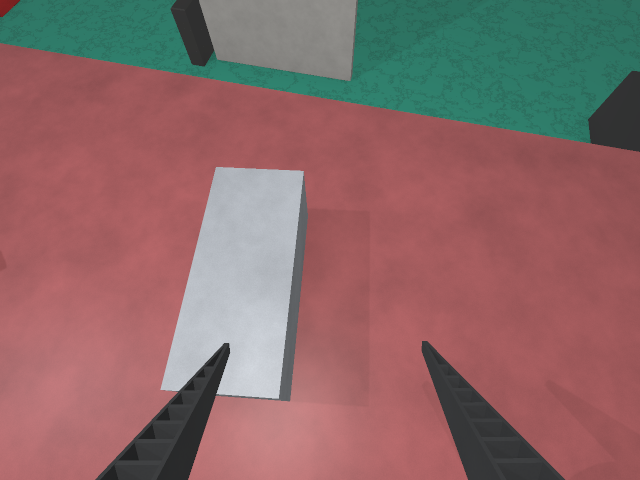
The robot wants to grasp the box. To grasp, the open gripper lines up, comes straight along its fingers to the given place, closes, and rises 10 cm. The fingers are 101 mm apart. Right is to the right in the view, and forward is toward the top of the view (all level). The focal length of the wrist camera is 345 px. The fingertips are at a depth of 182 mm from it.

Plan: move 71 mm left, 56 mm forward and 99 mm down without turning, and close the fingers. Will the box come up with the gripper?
Yes

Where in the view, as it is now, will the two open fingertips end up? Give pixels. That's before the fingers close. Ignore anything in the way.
(184, 298) and (301, 297)

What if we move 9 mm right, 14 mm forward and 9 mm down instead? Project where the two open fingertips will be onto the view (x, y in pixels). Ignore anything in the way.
(252, 324) and (431, 322)

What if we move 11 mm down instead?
(234, 350) and (416, 349)
